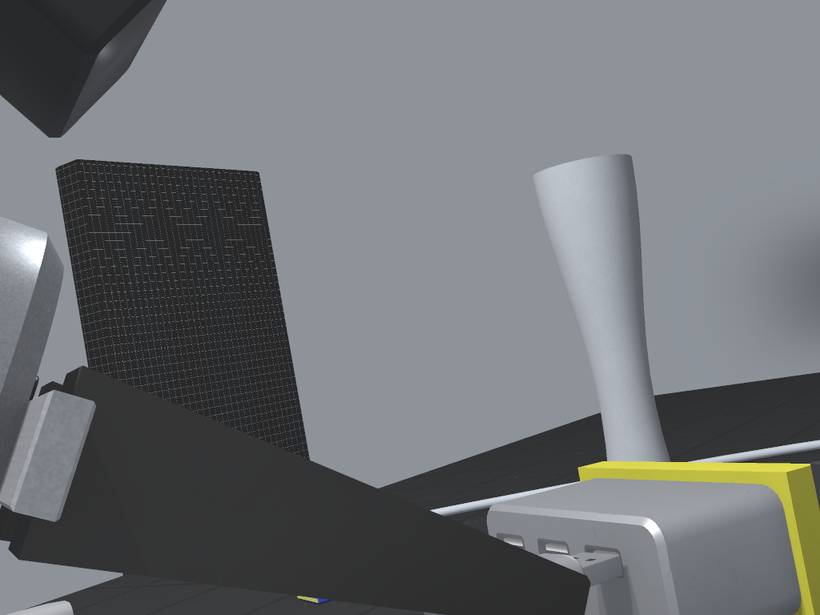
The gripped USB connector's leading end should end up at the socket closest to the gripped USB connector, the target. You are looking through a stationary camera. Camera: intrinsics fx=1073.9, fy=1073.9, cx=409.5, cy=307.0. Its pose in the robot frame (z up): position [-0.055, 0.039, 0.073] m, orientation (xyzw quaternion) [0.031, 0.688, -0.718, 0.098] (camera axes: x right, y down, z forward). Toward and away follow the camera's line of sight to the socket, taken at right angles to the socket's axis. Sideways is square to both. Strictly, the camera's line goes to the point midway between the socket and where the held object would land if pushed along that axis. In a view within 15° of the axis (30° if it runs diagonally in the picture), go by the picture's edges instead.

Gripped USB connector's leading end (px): (603, 563)
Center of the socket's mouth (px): (603, 561)
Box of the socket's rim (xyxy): [586, 548, 622, 574]
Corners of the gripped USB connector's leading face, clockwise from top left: (582, 551), (620, 554), (624, 575), (586, 572)
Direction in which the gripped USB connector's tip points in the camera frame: [0.82, -0.10, 0.56]
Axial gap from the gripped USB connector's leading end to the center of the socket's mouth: 2.2 mm
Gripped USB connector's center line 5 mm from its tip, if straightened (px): (584, 569)
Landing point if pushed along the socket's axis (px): (611, 561)
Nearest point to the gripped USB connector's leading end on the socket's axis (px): (595, 563)
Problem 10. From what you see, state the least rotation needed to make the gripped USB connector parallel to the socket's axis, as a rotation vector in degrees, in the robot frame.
[-1, 1, -9]
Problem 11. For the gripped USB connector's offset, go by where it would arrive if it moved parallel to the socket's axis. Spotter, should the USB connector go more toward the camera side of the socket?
No
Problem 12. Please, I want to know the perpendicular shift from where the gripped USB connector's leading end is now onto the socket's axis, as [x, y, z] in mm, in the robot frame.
[1.5, -2.5, -0.3]
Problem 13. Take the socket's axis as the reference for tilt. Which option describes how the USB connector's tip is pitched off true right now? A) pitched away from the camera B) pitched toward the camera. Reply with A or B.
A
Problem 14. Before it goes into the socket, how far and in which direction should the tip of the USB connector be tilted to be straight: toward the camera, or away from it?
9° toward the camera
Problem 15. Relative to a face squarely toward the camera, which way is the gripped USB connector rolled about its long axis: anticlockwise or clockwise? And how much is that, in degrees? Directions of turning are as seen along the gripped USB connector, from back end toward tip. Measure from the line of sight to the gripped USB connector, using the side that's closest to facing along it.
Clockwise, 15°
